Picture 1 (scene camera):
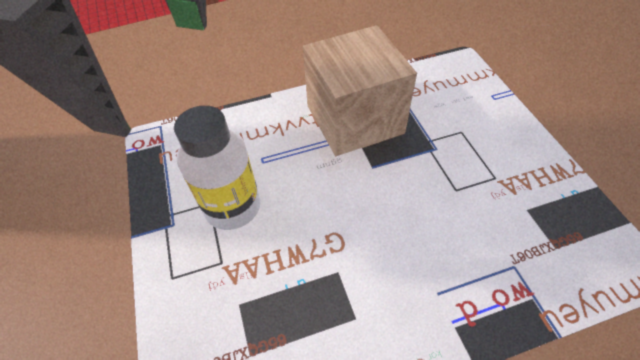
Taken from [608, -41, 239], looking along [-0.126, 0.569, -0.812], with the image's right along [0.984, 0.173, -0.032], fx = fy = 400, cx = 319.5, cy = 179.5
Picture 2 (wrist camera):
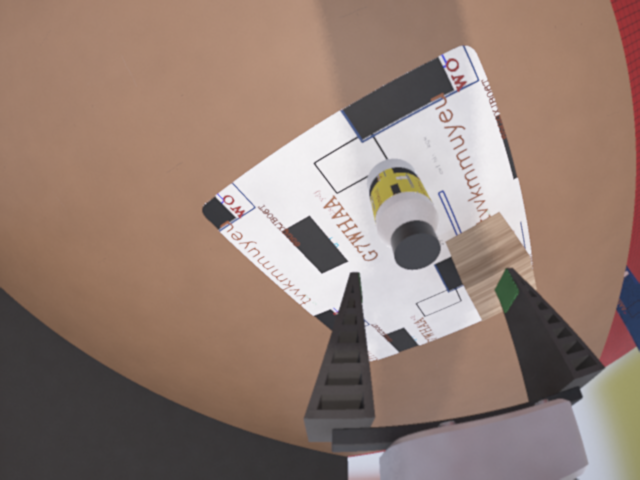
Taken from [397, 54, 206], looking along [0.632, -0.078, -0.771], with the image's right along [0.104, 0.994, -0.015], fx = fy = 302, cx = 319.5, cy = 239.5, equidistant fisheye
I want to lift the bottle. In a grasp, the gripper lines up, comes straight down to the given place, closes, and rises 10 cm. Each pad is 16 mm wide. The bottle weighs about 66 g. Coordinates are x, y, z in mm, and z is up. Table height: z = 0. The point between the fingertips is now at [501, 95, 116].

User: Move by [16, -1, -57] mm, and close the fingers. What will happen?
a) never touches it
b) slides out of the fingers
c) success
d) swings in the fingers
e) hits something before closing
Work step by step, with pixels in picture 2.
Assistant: Open fingertips: [350, 233] and [457, 233]
Their height above the table: 59 mm
Way in: clear.
The fingers overlap it by 24 mm from their tips.
Width at the pads: 38 mm
Once gripped, the pads press on it about 30° from head-on.
Weight: about 66 g
Center of mass: [402, 207], 5 mm horizontally from the middle of where it's gripped
The pads can hold that.
Answer: c
